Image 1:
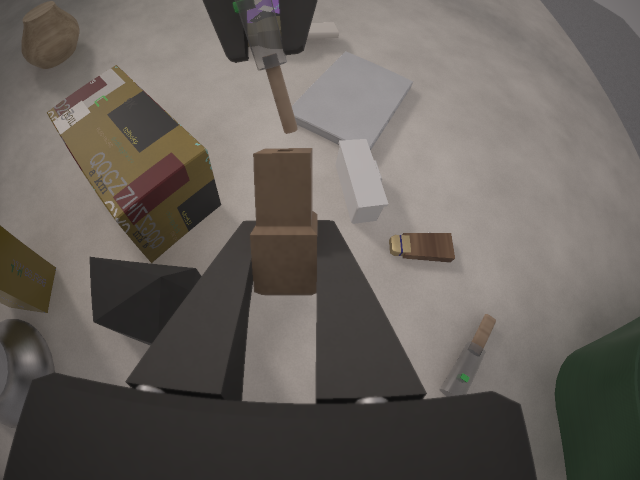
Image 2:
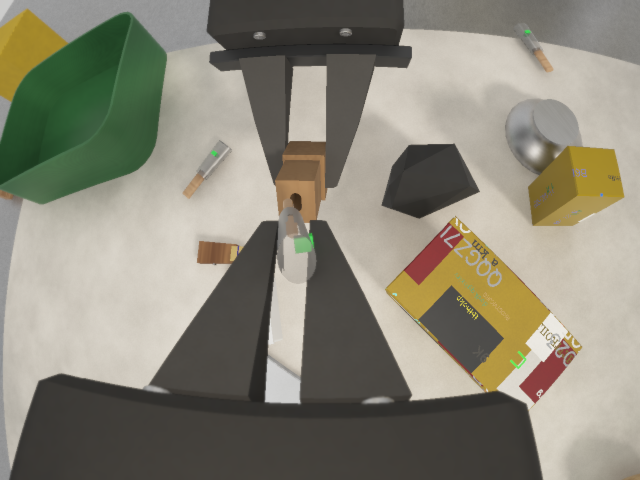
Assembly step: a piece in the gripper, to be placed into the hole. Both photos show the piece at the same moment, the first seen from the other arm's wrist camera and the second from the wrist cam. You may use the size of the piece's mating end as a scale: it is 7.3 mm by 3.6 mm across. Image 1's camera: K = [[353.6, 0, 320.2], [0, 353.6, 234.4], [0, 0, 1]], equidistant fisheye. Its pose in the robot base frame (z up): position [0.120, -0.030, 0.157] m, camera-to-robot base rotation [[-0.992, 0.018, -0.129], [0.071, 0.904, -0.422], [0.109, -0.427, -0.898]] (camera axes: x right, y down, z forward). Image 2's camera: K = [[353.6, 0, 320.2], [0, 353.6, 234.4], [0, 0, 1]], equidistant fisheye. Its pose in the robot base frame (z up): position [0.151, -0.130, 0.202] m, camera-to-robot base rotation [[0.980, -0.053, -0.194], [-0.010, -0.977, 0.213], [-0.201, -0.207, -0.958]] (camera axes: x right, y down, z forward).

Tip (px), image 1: (290, 129)
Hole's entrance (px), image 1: (285, 150)
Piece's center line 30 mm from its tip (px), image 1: (259, 21)
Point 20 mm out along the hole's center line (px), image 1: (284, 77)
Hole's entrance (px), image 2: (296, 202)
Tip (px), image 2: (288, 208)
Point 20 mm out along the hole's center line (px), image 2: (285, 233)
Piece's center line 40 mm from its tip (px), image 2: (295, 251)
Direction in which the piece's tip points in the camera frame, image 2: [-0.13, -0.34, 0.93]
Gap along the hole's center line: 6 mm
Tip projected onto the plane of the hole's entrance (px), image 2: (291, 200)
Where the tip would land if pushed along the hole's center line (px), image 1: (291, 150)
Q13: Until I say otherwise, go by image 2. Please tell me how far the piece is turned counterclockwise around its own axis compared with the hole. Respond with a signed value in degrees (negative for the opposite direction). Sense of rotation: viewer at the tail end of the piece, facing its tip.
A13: 4.1
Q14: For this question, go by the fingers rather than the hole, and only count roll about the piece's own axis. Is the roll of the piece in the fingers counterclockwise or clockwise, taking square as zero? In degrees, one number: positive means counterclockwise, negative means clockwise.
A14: 5.2
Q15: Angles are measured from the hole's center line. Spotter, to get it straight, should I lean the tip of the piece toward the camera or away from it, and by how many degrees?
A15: Toward the camera, 18.6°
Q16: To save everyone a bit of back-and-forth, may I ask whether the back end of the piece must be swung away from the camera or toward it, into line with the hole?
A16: Away
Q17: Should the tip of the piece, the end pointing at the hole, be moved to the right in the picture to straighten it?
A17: Yes
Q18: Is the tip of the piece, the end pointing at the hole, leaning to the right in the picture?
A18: No
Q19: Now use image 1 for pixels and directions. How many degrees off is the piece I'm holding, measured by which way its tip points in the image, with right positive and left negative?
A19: 15.0°
